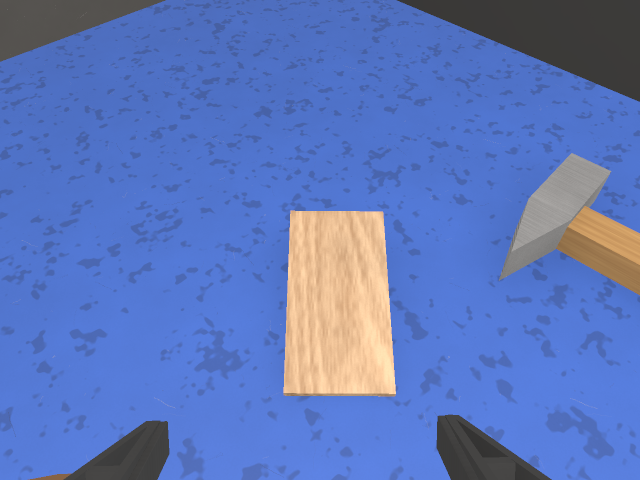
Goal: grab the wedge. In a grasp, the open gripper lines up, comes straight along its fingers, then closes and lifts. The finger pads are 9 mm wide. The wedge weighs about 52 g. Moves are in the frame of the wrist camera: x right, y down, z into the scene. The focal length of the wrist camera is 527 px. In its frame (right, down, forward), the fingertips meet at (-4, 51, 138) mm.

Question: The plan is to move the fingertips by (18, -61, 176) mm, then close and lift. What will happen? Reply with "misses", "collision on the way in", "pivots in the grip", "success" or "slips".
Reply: misses

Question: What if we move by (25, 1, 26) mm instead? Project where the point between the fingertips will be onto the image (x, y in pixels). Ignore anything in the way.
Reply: (387, 404)

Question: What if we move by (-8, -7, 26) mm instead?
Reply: (279, 380)
